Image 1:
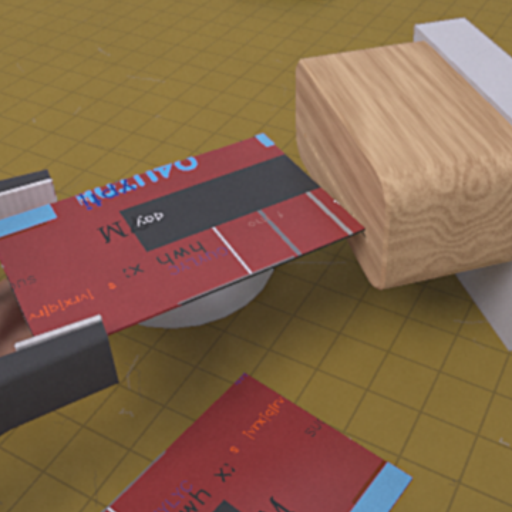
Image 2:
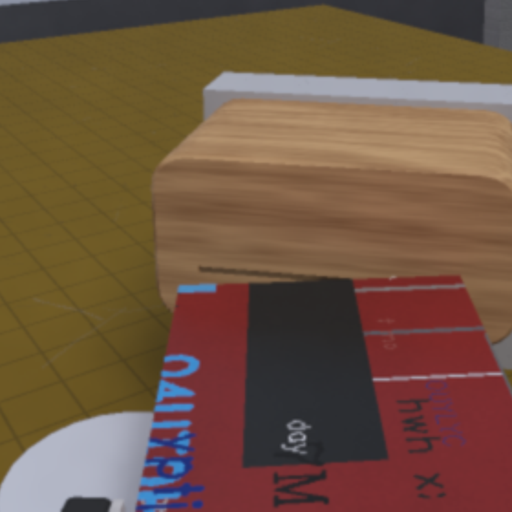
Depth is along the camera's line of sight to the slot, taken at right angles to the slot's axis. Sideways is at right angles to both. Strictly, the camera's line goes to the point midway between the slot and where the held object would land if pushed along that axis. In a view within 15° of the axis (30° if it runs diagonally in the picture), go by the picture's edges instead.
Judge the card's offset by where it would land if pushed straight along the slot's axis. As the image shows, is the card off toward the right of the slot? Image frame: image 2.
No
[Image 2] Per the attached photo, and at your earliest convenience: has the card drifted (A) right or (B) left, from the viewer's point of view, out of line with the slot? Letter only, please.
B
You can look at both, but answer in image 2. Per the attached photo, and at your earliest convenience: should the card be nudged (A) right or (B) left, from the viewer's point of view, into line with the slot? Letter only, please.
A
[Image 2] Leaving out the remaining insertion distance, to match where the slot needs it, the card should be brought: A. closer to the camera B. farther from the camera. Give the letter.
B
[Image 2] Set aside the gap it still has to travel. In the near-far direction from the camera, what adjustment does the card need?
Move it farther from the camera.
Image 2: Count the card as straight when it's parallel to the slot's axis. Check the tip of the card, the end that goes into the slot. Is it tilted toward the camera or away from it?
Away from it
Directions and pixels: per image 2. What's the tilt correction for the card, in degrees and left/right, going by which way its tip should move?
13° right
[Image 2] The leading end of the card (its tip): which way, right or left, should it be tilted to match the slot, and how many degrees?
Right, 13°
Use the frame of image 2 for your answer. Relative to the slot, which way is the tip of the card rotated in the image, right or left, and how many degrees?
Left, 13 degrees
